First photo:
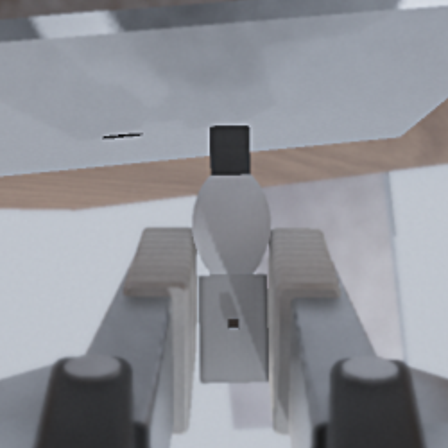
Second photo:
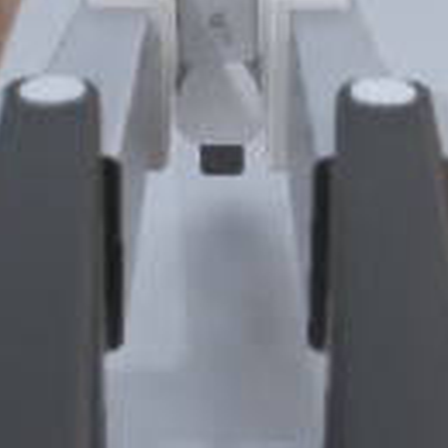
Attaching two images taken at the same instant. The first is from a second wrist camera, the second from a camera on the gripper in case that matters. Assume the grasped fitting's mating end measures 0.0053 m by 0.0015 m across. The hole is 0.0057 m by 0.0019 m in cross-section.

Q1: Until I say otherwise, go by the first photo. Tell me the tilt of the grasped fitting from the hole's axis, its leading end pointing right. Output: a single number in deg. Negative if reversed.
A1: 6

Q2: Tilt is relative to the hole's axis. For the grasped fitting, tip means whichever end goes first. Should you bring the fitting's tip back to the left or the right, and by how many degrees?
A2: The left, 6°

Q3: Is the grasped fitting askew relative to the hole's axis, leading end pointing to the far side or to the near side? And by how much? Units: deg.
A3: 0°

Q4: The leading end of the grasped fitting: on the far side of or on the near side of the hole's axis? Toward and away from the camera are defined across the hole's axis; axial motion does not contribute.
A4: Near side

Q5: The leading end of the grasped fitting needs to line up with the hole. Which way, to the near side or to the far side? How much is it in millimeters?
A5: Far side, 17.3 mm
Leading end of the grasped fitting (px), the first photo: (229, 126)
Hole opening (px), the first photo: (122, 136)
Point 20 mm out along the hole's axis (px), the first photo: (136, 271)
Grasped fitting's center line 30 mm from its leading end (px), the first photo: (234, 358)
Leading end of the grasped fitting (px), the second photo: (222, 170)
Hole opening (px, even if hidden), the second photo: (342, 84)
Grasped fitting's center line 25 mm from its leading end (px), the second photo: (217, 13)
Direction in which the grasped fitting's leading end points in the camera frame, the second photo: [0.01, 0.80, 0.61]
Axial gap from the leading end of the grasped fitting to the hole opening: 3.8 mm
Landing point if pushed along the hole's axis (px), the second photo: (225, 191)
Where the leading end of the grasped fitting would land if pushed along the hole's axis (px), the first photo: (226, 98)
